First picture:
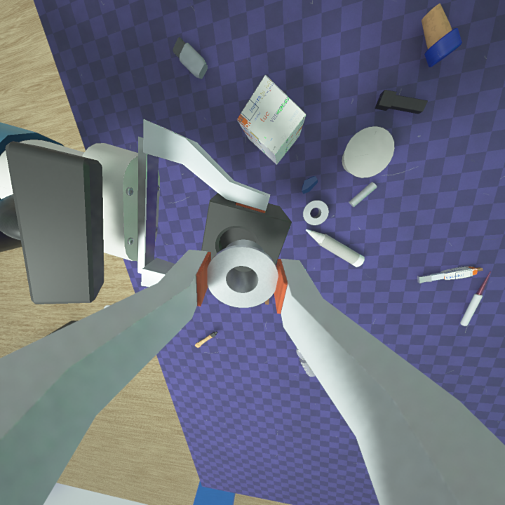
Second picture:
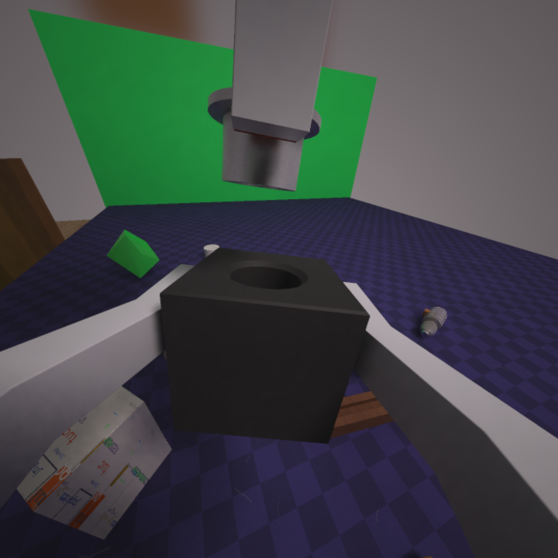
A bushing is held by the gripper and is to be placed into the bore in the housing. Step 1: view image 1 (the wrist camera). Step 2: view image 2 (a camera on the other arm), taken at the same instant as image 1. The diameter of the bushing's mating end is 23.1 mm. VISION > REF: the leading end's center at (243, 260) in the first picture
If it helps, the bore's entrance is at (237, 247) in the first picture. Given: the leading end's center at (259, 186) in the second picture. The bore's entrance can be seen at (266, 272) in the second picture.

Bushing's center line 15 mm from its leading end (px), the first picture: (242, 276)
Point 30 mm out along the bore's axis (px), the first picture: (233, 269)
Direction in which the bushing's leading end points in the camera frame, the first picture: [0.03, -0.45, 0.89]
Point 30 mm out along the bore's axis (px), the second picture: (276, 175)
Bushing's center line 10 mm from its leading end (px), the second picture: (262, 149)
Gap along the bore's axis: 26.9 mm
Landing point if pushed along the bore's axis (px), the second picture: (253, 267)
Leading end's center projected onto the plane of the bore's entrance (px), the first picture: (244, 241)
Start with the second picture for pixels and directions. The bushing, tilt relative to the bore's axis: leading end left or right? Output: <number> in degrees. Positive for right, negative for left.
-1
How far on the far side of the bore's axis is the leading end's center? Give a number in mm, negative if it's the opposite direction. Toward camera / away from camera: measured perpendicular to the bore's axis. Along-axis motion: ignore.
4.2
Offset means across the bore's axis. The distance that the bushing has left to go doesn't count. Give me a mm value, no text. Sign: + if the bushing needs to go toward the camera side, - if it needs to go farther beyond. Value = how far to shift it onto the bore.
4.2
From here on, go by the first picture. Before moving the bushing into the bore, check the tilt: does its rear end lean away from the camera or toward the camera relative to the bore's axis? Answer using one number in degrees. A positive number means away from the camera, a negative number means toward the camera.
1
